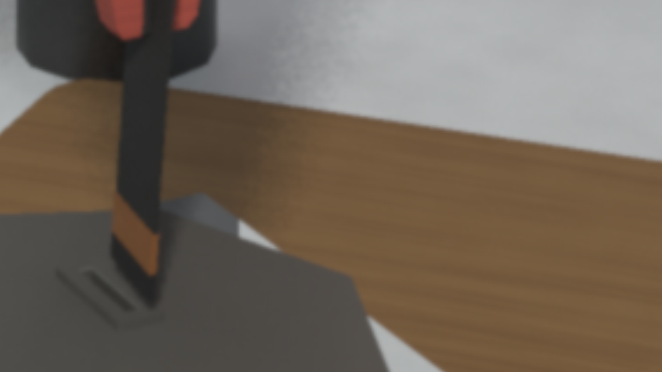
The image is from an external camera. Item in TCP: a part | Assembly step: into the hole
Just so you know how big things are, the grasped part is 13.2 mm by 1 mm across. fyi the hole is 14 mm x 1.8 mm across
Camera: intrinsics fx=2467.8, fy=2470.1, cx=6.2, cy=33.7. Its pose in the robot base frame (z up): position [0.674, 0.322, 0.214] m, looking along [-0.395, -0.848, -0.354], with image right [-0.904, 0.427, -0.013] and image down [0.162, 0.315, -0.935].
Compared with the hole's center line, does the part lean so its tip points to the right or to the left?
Left

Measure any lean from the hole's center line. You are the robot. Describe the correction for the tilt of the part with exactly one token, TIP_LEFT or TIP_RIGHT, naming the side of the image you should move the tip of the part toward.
TIP_RIGHT

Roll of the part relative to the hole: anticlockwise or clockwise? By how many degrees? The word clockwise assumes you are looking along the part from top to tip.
5 degrees clockwise

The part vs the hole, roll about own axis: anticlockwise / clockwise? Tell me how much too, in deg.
5 degrees clockwise

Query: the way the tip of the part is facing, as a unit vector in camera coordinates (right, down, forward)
[-0.04, 0.92, 0.40]

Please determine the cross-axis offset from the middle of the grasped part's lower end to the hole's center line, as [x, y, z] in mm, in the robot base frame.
[1.2, -4.5, 0.0]

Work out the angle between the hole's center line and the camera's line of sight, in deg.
63

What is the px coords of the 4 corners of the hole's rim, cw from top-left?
(80, 269), (91, 267), (138, 307), (126, 310)

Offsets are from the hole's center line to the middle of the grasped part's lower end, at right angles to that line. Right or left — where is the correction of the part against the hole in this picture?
Left

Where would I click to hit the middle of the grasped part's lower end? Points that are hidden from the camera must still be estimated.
(131, 277)

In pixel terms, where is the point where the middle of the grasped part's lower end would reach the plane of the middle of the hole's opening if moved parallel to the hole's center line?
(131, 299)

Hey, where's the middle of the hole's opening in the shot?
(108, 288)

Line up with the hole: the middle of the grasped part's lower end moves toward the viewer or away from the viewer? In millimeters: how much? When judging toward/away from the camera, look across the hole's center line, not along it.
3.4 mm away

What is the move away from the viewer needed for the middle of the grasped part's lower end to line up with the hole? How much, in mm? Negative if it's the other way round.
3.4

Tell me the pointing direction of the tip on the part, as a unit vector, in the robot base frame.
[0.03, -0.07, -1.00]

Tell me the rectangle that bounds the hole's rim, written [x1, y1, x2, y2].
[80, 267, 138, 310]

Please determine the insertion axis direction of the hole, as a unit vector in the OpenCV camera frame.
[0.01, 0.94, 0.35]

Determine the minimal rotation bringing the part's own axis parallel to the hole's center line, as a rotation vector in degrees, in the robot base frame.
[4, 2, 0]

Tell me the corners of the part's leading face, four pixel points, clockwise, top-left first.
(110, 255), (116, 255), (153, 300), (147, 301)

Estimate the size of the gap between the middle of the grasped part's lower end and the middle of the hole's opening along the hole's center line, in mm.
3.4

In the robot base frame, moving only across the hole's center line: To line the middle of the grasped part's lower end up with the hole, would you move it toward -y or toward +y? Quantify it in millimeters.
4.5 mm -y
